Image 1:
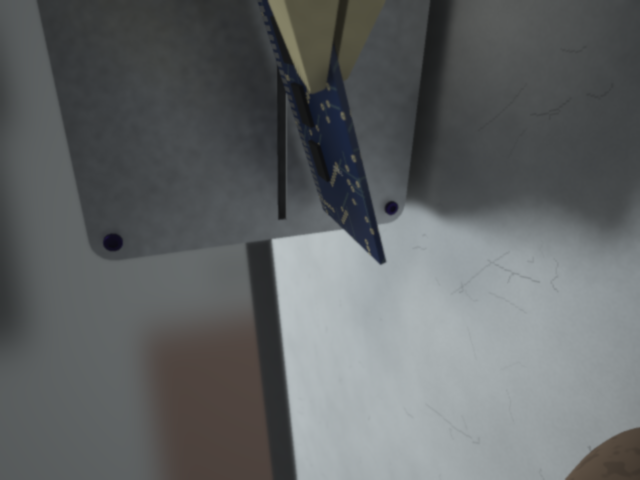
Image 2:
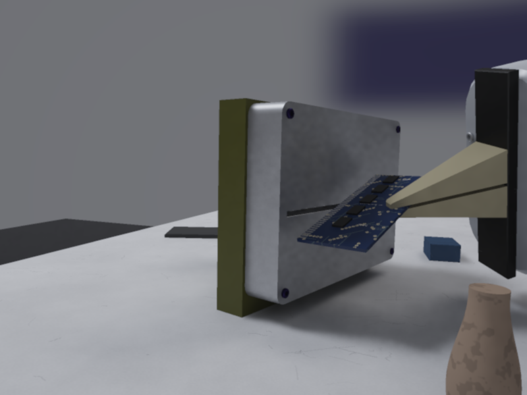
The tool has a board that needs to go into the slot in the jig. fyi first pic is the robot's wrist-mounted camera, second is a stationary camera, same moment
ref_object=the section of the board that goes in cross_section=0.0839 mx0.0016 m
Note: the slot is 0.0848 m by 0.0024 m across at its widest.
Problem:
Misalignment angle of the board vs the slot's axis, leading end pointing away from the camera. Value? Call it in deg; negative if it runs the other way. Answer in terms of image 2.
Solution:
1

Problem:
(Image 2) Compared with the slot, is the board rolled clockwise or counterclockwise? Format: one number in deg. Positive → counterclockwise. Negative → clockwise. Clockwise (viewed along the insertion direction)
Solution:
19

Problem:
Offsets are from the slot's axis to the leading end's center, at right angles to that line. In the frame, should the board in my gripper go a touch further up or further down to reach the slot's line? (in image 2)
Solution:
down

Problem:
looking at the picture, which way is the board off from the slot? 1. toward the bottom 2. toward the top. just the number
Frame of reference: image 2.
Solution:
2
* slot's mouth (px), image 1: (281, 63)
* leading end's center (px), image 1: (279, 62)
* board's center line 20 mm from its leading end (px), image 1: (308, 70)
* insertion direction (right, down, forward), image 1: [-0.39, -0.40, 0.83]
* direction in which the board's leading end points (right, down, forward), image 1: [-0.38, -0.43, 0.82]
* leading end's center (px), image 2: (341, 204)
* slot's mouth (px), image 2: (333, 207)
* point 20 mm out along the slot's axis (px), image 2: (368, 210)
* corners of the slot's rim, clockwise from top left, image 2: (288, 211), (367, 199), (367, 203), (288, 216)
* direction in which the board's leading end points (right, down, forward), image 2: [-0.77, -0.07, 0.63]
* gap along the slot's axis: 4.4 mm
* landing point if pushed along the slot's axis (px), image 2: (333, 203)
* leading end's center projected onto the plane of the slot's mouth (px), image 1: (274, 61)

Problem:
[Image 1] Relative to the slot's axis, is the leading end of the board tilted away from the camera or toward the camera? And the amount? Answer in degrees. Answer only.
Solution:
0°
